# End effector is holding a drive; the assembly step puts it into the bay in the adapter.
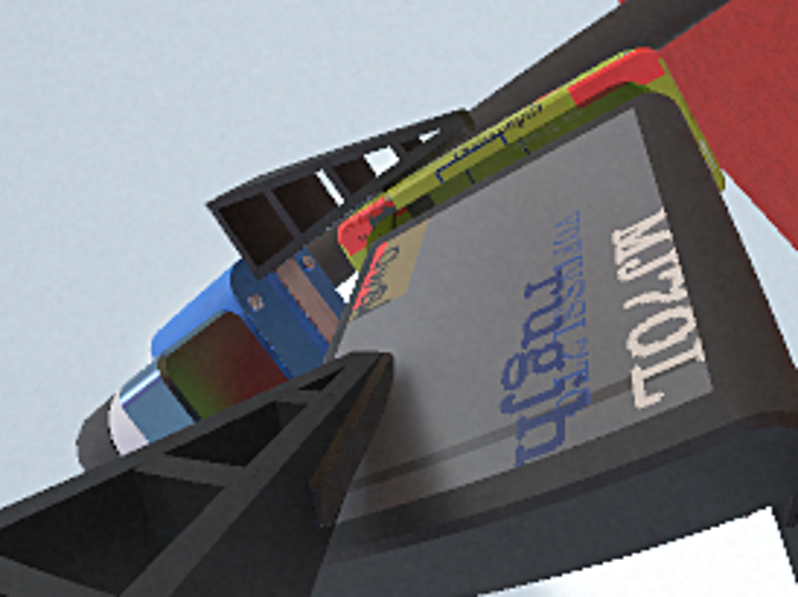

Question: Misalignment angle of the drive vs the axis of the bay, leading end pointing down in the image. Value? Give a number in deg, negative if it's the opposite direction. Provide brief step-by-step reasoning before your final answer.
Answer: Leading end at [518, 197]
50 mm back along its center line: [501, 384]
If it were straight, that would be at [494, 280]
The difference has a component of 111.6 px down in the image
At about 7.45 px/mm, that's 111.6 / 7.45 = 15.0 mm
Its rear end leans asin(15.0 / 50) = 17° that way, so its leading end points up in the image
Final answer: -17
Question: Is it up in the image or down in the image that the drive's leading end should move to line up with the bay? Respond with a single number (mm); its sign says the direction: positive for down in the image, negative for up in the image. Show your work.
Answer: Leading end at [518, 197], bay at [514, 193]
Gap along the axis ≈ 17.9 mm
Pushed straight in, it lands at [523, 181]
Its miss has a component of 11.7 px up in the image
Scale that way ≈ 4.51 px/mm
Offset = 11.7 / 4.51 = 2.6 mm
Final answer: 2.6
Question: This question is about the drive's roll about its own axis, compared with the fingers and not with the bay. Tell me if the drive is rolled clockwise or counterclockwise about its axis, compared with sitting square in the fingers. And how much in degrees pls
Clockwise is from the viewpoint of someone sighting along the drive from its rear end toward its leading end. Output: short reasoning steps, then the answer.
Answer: Across its leading end, its midline runs from [382, 270] to [677, 113]
Square in the fingers, that would run from [348, 198] to [693, 197]
So it's rolled about 31° counterclockwise
Final answer: 31 degrees counterclockwise
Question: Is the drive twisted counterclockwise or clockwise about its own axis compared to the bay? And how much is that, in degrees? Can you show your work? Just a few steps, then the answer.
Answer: Across its leading end, its midline runs from [382, 270] to [677, 113]
Matched to the bay, that would run from [381, 268] to [678, 115]
So it's rolled about 1° counterclockwise
Final answer: 1 degree counterclockwise
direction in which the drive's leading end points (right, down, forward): [0.01, -0.50, 0.86]
